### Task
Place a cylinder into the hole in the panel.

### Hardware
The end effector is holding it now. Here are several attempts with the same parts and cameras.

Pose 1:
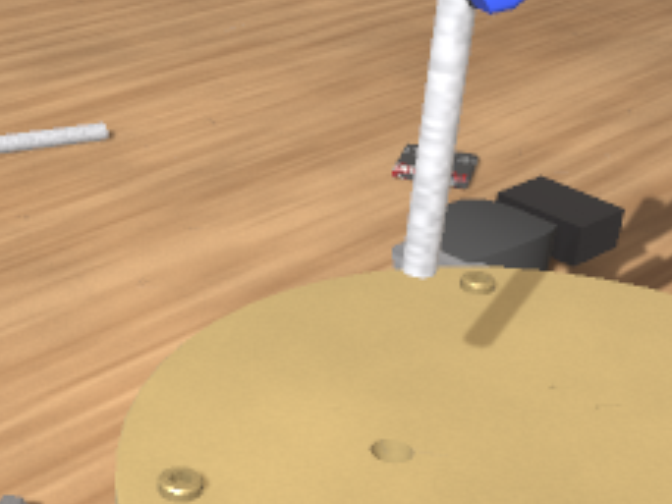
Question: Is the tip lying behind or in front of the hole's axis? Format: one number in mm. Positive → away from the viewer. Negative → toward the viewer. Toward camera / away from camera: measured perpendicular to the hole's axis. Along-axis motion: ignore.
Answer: 1.4
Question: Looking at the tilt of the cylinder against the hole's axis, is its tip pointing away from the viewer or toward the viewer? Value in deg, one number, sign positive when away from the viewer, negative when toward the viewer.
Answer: 0
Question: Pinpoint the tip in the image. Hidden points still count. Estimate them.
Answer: [419, 269]

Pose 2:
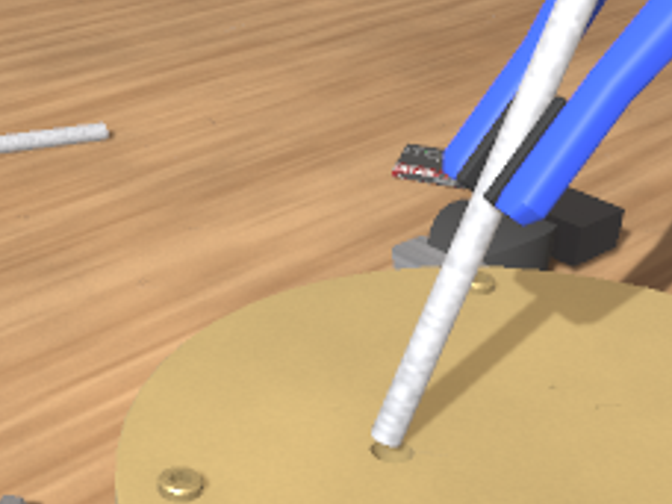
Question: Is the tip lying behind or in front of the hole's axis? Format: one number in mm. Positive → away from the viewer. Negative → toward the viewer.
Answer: 1.3
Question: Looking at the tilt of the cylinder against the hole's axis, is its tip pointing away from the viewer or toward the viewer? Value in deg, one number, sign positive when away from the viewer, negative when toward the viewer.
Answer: -9
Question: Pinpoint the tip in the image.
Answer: [385, 437]

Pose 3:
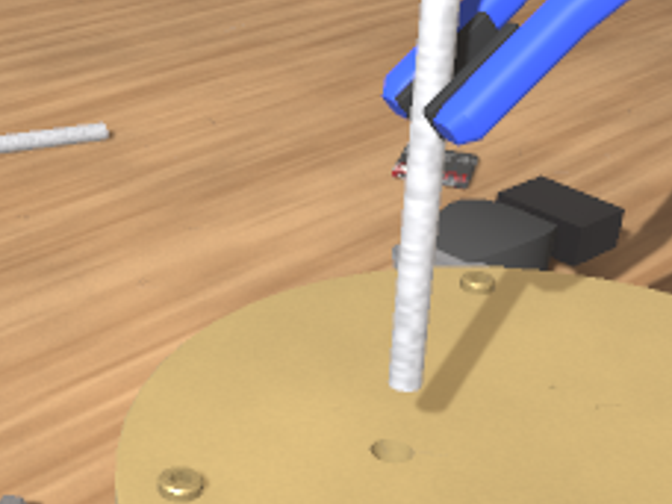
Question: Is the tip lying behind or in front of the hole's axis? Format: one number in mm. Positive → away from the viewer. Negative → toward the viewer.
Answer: 0.3
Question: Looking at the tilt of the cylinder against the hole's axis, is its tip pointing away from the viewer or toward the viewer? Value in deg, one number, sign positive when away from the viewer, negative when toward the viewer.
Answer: -4
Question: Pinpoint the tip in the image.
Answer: [405, 383]

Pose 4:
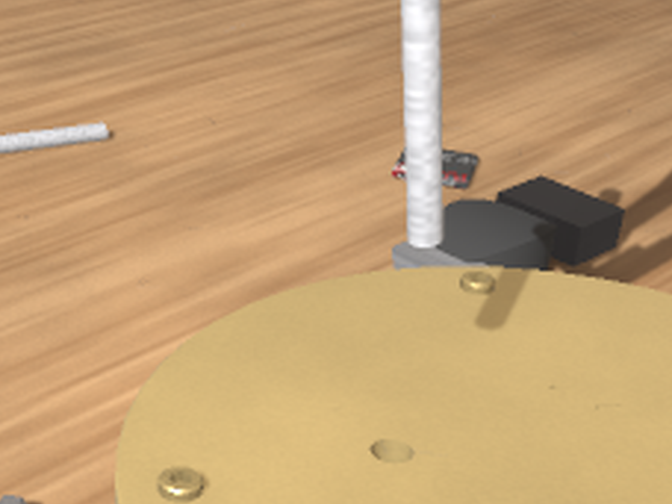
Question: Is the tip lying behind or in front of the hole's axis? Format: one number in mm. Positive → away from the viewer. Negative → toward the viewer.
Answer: 3.0
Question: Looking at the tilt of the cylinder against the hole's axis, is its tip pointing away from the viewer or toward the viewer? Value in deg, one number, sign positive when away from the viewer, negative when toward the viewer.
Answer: 3
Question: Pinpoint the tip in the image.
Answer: [425, 239]

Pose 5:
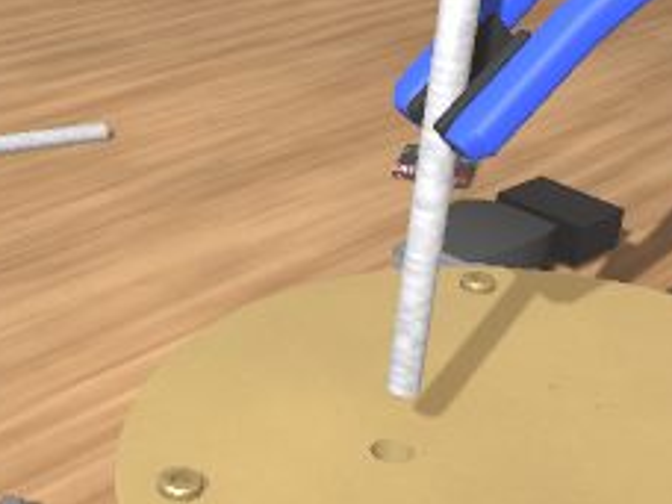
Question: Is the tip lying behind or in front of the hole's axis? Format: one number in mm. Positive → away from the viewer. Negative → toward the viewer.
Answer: -0.1
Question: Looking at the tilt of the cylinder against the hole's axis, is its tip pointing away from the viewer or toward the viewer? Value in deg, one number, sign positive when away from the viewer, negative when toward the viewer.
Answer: 0
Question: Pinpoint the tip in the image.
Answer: [403, 387]

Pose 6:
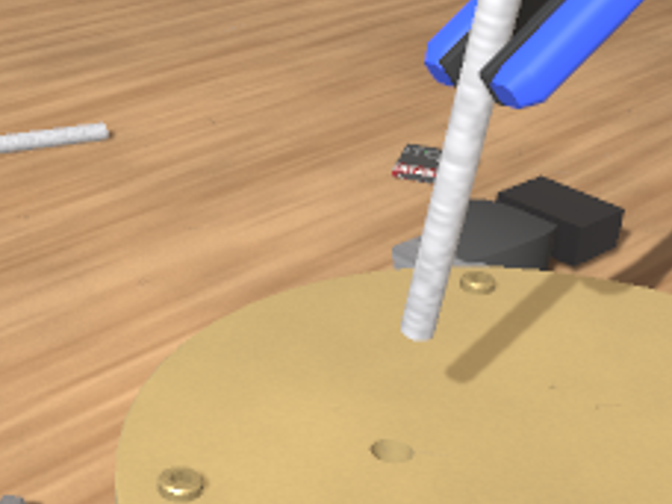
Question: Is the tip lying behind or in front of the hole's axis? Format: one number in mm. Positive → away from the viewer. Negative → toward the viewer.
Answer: 0.6
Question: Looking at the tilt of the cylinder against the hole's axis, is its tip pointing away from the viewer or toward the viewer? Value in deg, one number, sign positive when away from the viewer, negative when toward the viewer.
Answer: 9
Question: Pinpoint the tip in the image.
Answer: [417, 329]

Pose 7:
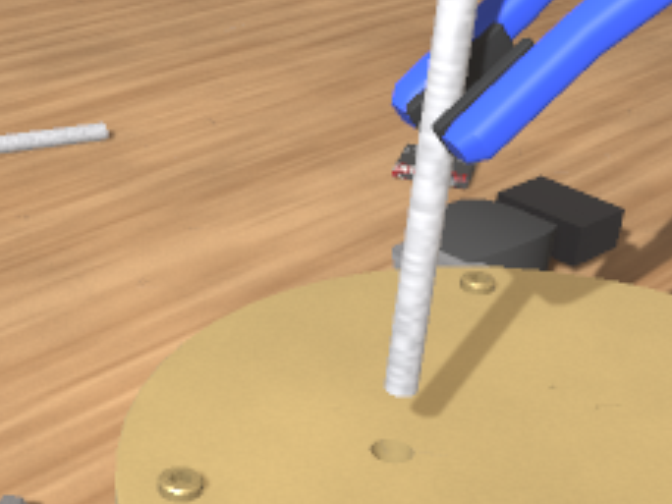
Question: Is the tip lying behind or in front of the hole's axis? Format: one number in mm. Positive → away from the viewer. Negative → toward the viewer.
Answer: 0.0
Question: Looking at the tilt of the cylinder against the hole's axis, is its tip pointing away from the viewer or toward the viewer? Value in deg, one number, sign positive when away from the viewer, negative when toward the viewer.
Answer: 0
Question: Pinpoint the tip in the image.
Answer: [401, 388]

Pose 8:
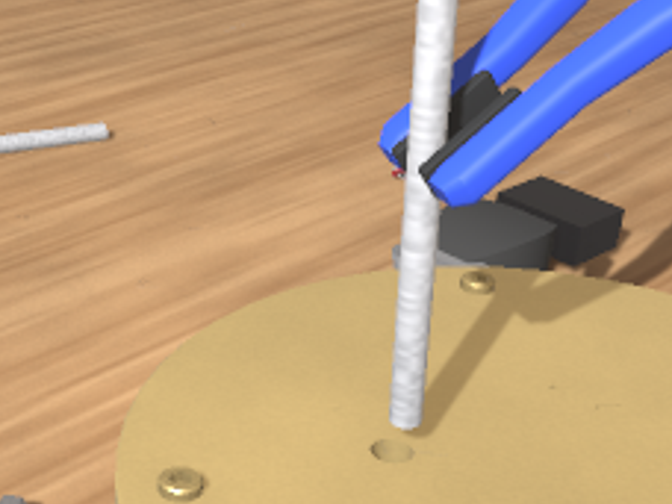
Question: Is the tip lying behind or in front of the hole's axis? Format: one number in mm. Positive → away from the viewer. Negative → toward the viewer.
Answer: 0.7
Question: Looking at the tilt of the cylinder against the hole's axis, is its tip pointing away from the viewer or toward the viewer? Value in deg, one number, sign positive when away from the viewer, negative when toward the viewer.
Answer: 2
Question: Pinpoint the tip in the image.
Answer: [405, 419]
